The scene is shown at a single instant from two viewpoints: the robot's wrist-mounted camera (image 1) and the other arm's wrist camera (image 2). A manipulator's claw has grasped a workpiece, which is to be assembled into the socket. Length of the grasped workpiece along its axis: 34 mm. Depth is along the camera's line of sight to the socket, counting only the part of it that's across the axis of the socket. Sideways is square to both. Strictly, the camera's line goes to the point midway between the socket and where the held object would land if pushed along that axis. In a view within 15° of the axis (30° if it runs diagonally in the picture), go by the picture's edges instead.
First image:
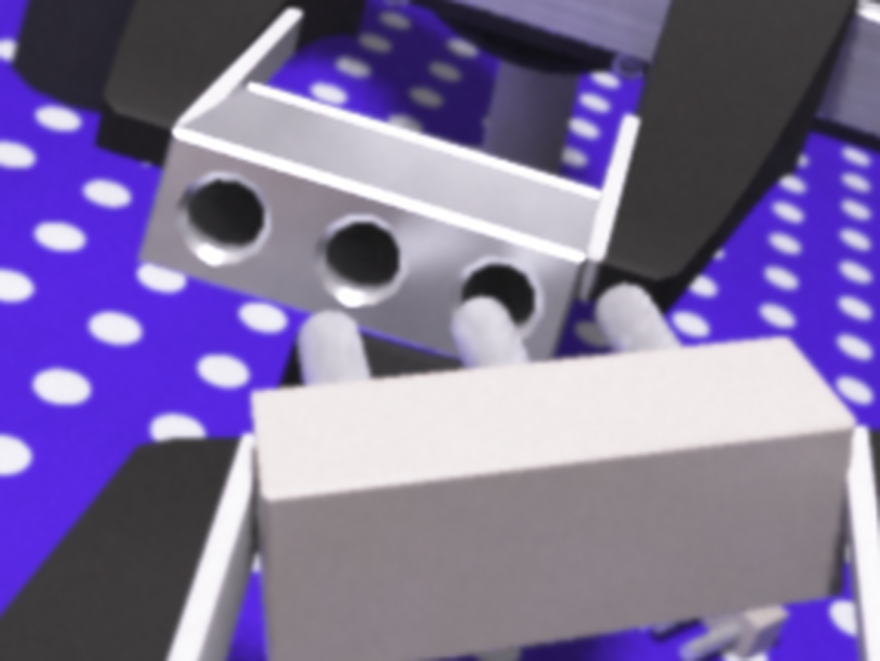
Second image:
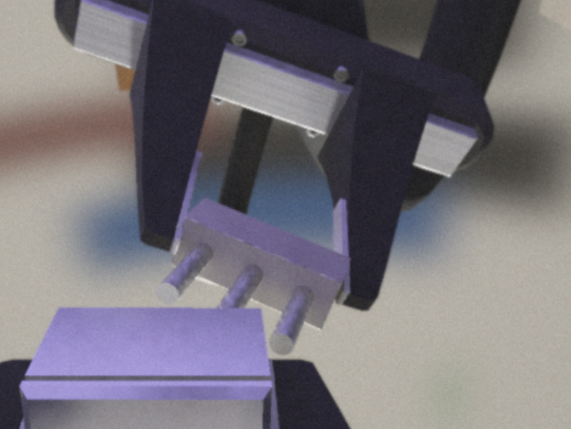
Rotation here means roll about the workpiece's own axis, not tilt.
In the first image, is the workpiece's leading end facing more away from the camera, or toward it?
Away
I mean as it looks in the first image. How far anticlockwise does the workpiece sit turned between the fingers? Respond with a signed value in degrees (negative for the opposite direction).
-3
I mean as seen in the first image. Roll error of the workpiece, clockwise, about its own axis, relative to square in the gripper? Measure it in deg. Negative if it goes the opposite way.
3
